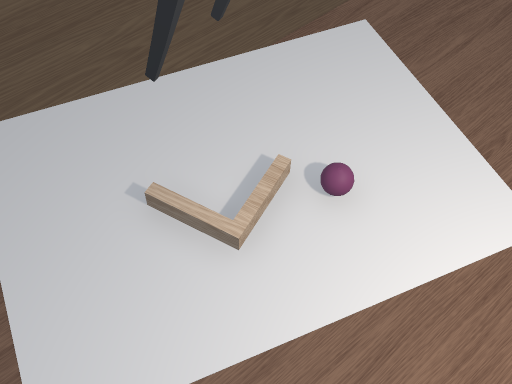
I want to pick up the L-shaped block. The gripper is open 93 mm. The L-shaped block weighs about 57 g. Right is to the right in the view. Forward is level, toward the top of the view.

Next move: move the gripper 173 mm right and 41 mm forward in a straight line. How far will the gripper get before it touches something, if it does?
All the way
